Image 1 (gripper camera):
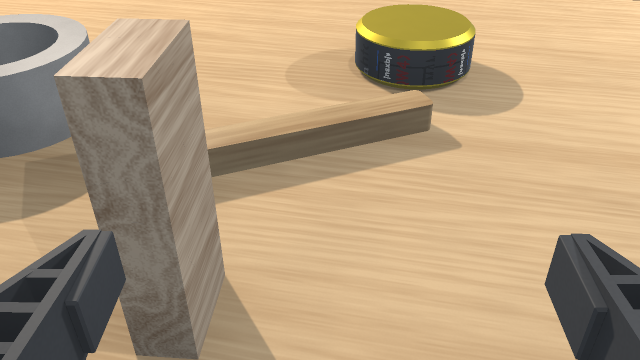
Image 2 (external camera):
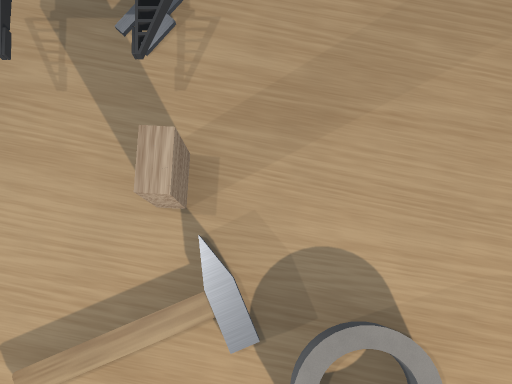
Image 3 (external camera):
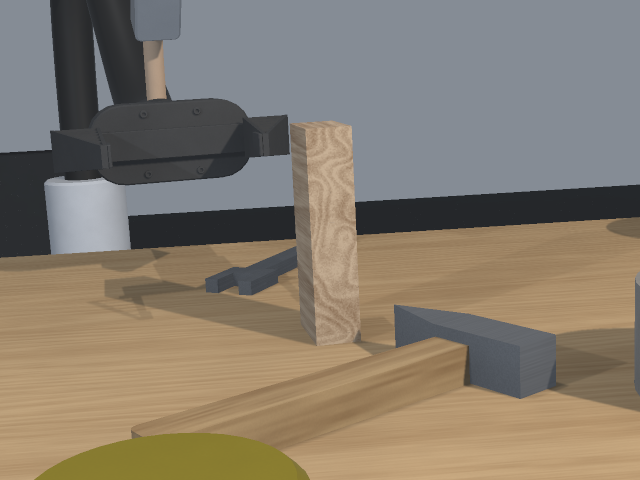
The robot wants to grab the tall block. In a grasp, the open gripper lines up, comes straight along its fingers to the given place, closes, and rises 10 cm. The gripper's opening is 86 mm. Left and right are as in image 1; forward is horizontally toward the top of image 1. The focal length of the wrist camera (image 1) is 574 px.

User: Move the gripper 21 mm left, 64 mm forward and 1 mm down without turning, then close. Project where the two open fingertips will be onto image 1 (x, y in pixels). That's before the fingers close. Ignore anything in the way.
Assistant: (111, 111) and (403, 112)

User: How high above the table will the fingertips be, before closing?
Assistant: 97 mm

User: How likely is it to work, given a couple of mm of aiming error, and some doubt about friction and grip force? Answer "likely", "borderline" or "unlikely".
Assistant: unlikely
